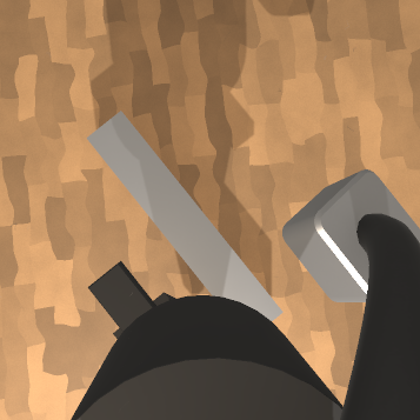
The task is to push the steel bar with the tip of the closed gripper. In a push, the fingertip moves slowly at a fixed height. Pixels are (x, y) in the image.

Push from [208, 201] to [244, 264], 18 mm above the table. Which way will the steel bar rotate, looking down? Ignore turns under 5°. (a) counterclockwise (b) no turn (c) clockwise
b
